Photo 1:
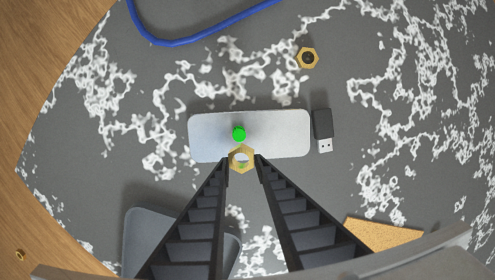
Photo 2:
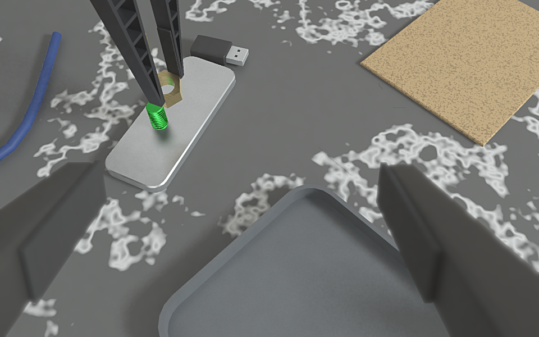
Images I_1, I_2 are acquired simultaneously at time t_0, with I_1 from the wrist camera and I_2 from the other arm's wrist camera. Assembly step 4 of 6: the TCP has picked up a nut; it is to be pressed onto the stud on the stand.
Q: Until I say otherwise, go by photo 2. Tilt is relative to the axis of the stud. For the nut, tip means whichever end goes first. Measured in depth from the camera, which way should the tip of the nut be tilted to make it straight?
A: Toward the camera

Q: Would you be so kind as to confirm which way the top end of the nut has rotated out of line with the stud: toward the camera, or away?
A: Toward

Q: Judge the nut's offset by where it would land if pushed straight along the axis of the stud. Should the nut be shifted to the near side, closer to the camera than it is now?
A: No

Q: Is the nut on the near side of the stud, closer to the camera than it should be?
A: Yes

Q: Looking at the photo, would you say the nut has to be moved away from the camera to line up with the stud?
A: Yes

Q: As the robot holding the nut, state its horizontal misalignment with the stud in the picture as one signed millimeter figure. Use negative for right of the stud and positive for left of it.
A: -8.7 mm
